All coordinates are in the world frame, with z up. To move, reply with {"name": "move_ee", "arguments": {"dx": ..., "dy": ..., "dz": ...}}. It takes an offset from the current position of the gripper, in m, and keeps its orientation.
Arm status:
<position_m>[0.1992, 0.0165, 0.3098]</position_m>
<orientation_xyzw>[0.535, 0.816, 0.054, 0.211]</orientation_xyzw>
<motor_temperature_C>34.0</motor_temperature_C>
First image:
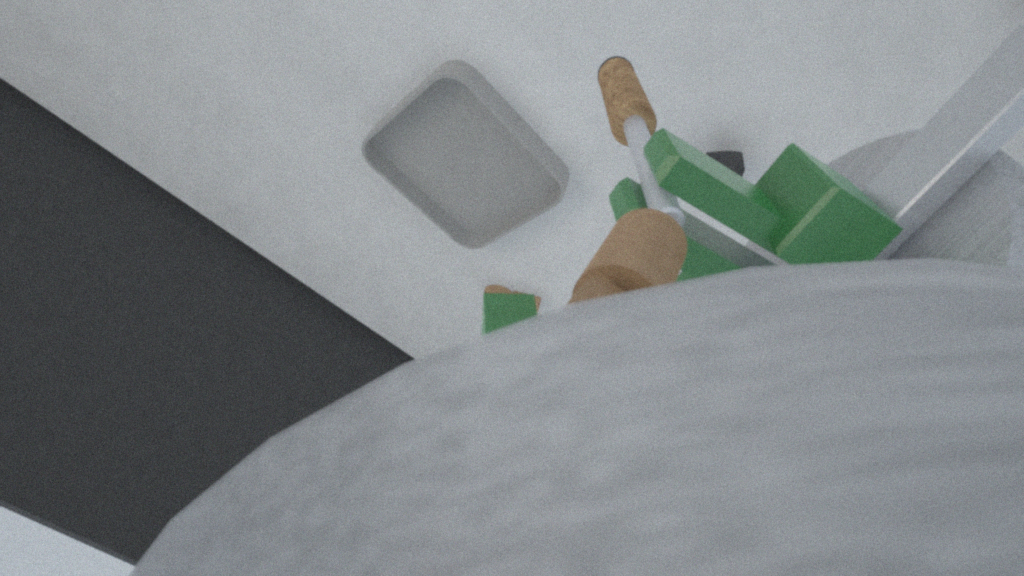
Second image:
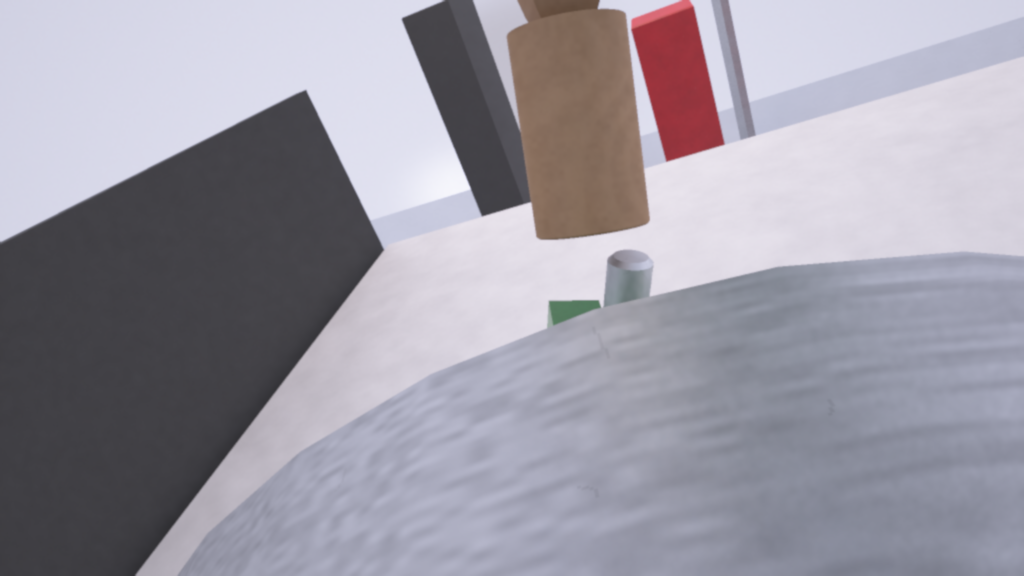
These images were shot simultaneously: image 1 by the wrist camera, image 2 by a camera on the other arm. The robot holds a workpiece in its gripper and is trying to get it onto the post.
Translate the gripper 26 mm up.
{"name": "move_ee", "arguments": {"dx": 0.0000, "dy": 0.0000, "dz": 0.0260}}
